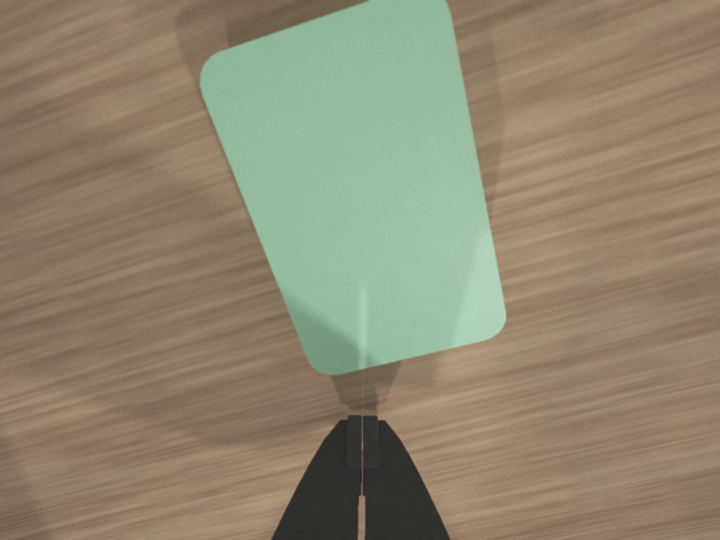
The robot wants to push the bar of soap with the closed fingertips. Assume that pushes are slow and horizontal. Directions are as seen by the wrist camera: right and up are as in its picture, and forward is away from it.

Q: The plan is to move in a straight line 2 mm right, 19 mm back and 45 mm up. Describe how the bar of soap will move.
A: It slides along with almost no turn.
